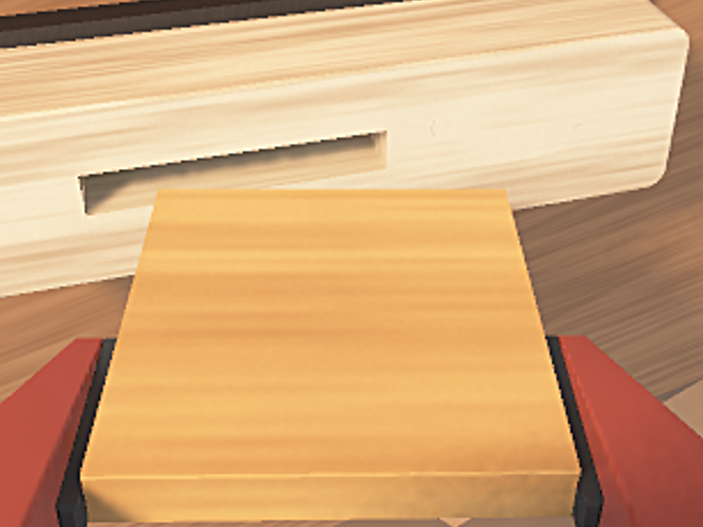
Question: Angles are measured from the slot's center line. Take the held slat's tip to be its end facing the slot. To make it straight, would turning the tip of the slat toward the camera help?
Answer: Yes
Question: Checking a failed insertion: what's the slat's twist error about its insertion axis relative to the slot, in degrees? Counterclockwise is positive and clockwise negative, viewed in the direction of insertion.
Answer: -2°
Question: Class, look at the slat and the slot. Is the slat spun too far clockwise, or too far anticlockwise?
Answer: clockwise
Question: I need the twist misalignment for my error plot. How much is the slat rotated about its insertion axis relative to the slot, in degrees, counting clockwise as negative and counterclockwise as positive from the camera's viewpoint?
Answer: -2°
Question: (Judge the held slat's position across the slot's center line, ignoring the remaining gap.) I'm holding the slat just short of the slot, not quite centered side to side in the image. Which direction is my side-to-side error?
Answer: Rightward.
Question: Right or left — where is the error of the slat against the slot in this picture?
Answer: Right
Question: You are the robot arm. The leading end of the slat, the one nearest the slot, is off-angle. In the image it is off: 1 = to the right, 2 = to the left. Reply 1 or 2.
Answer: 1
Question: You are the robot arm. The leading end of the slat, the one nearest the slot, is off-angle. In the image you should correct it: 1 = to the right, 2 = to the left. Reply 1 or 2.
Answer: 2
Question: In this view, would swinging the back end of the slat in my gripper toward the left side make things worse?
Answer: Yes
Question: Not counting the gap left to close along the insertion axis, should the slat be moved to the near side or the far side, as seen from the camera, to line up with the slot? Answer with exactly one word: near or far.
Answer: far
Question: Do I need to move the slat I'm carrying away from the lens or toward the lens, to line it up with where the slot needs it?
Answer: I need to move it away from the lens.
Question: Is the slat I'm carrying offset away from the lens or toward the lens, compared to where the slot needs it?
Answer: It's offset toward the lens.
